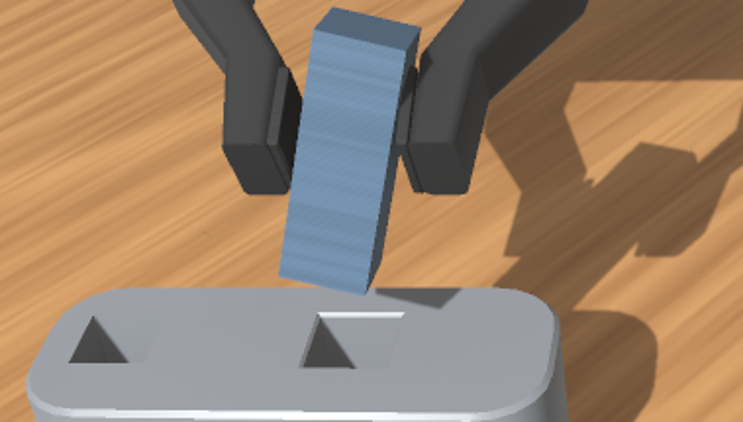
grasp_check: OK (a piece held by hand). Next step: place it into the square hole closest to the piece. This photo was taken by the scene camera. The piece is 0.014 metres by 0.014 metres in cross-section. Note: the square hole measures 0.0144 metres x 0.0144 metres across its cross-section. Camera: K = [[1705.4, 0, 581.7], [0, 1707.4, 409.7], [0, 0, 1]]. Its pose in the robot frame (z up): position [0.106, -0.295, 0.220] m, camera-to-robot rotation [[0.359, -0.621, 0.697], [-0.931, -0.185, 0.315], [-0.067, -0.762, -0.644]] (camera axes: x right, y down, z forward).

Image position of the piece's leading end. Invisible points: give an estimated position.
(330, 269)
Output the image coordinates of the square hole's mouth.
(352, 339)
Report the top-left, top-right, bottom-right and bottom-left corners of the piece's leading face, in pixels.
(298, 244), (381, 263), (365, 296), (278, 276)
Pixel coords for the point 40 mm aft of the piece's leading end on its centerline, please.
(368, 30)
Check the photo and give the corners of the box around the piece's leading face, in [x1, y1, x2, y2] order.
[278, 244, 381, 296]
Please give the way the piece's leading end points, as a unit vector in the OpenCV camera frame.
[-0.21, 0.87, 0.46]
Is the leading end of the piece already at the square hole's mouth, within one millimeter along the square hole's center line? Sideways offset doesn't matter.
No
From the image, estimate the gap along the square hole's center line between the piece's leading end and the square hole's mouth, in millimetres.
17 mm
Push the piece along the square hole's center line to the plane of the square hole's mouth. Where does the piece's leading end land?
(347, 352)
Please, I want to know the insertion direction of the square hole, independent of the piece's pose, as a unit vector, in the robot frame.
[0.00, 0.00, -1.00]
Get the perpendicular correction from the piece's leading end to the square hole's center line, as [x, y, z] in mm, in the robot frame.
[3.4, 0.7, 0.0]
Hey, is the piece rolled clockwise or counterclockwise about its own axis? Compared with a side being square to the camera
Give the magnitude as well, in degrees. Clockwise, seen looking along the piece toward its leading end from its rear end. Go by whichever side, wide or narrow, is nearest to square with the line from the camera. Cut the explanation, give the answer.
Clockwise, 8°
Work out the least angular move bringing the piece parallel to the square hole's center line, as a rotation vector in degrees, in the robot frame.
[-10, -17, 0]
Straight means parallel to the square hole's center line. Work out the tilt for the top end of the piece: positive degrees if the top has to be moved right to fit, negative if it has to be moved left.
-18°
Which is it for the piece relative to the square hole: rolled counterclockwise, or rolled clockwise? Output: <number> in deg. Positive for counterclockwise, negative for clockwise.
0
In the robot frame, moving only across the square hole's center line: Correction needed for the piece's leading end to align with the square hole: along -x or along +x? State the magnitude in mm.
+x, 3 mm
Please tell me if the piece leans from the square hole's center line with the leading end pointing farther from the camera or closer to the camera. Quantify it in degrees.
Closer, 9°
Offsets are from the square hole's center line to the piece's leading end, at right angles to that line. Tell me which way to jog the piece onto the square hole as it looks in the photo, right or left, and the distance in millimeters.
Right, 1 millimeter
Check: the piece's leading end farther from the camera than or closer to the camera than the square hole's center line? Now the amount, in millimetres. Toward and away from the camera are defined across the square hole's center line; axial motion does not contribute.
Closer, 3 mm
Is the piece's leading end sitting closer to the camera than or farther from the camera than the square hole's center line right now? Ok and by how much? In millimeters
Closer, 3 mm
